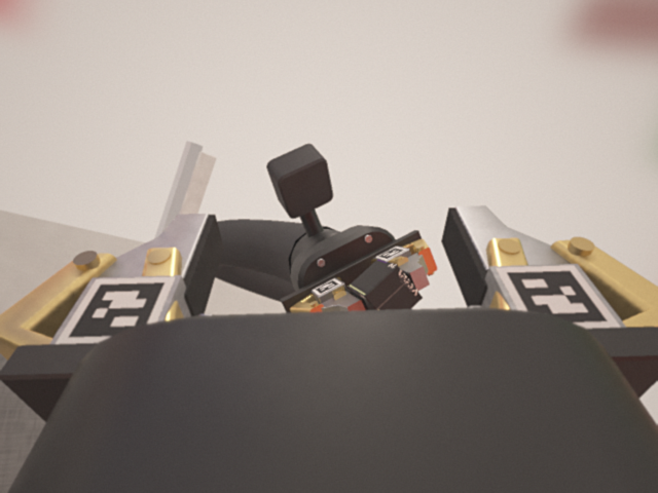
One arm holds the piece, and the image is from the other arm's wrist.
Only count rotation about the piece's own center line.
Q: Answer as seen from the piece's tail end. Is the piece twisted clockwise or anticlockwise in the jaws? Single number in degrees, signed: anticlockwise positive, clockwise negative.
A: -15.6
